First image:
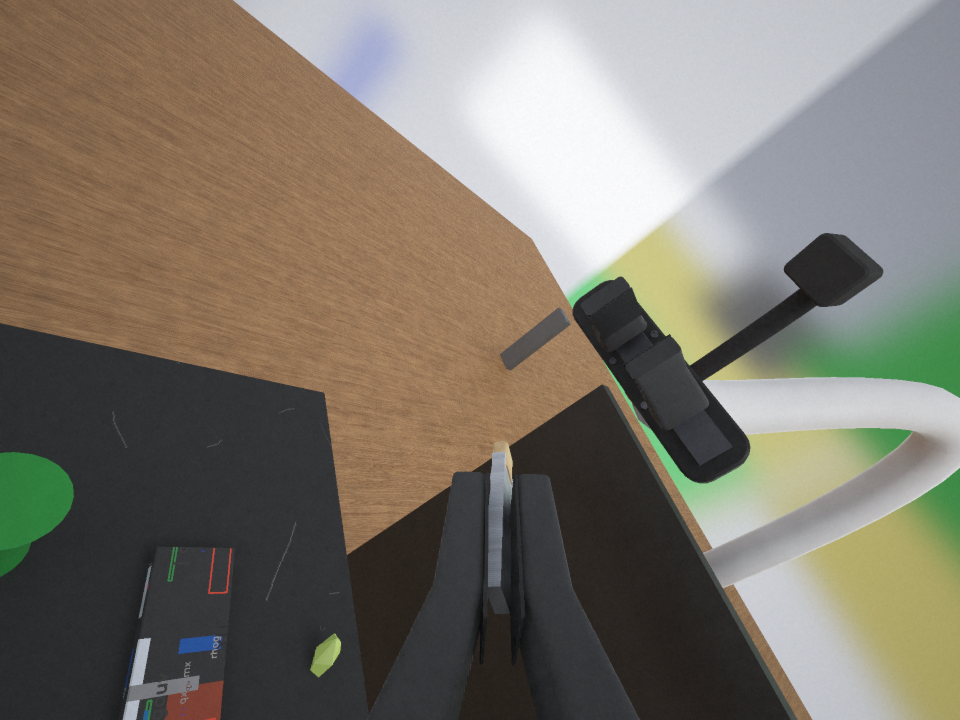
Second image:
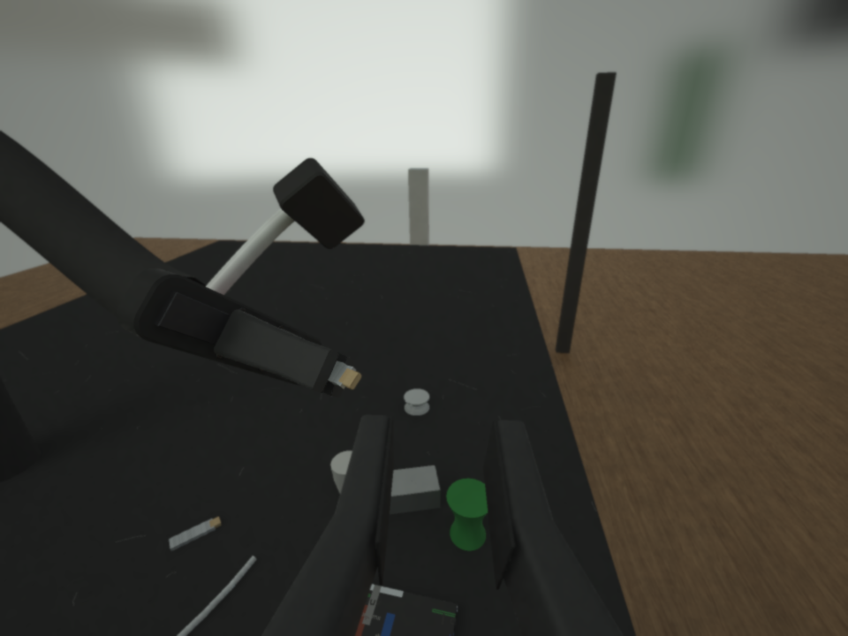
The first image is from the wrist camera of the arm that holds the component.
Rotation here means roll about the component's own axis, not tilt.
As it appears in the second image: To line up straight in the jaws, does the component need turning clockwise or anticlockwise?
anticlockwise

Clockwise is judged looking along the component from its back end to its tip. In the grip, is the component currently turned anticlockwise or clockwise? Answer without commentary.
anticlockwise

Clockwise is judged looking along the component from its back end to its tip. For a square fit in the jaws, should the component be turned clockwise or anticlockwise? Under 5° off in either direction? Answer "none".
clockwise
